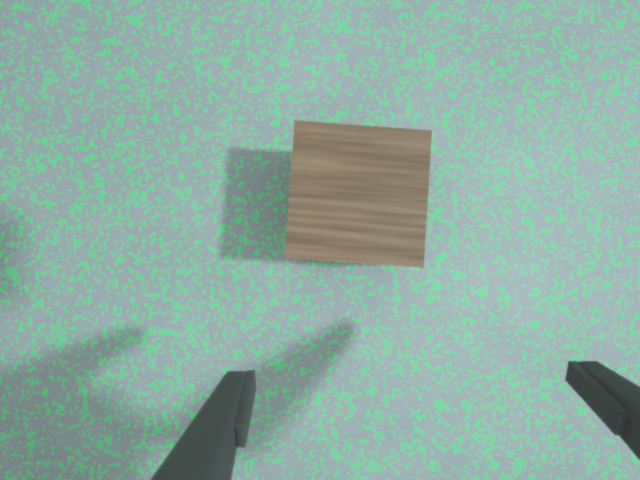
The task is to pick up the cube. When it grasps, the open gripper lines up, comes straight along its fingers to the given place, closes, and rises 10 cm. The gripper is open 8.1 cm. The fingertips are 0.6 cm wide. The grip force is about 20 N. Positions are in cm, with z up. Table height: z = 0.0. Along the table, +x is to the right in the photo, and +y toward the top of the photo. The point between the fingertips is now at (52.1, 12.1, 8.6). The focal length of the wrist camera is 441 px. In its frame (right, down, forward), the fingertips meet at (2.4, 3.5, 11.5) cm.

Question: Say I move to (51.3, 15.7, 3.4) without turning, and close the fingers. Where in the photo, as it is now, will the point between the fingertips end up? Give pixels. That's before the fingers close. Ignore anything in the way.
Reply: (359, 241)

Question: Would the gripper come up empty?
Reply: No.

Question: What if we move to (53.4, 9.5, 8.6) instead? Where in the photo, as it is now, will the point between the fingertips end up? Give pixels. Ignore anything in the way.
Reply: (463, 474)

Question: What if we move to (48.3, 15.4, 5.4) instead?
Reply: (276, 248)

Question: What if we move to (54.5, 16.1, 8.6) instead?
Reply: (500, 218)

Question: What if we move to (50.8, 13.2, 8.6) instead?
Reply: (361, 328)
